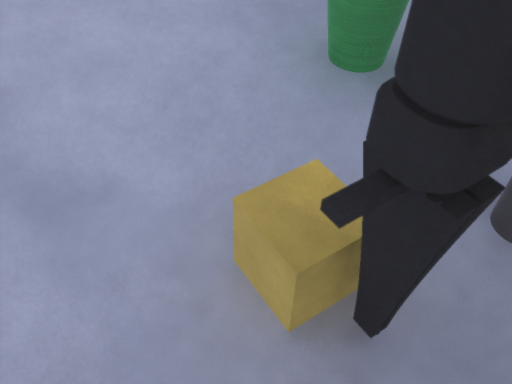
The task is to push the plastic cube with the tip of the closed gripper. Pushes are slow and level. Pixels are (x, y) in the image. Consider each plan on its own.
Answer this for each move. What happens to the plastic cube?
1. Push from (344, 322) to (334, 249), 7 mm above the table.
It slides, and turns counterclockwise by about 35° (seen from above).
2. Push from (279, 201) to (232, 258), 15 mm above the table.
It slides, and turns counterclockwise by about 20° (seen from above).
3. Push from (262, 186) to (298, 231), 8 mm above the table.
It slides, and turns clockwise by about 10° (seen from above).
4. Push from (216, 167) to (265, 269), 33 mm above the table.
It slides, and turns counterclockwise by about 45° (seen from above).
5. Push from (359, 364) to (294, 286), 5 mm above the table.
It slides, and turns clockwise by about 10° (seen from above).
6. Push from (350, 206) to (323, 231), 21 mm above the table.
It slides along with almost no turn.
